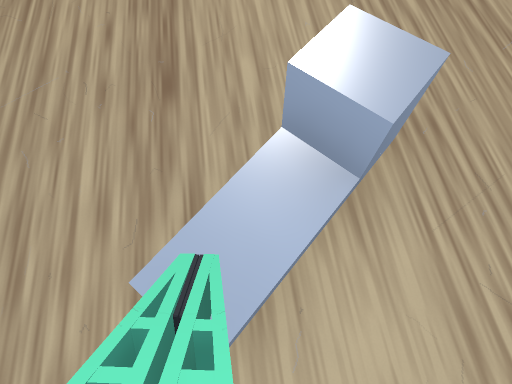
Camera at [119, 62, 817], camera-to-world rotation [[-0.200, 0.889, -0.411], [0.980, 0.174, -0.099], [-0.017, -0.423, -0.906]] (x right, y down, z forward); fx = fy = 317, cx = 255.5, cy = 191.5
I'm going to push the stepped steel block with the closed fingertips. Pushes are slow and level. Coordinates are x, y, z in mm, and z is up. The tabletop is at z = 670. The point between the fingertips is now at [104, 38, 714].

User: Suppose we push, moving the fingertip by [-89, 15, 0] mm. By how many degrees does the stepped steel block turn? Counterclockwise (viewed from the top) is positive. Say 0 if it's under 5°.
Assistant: -10
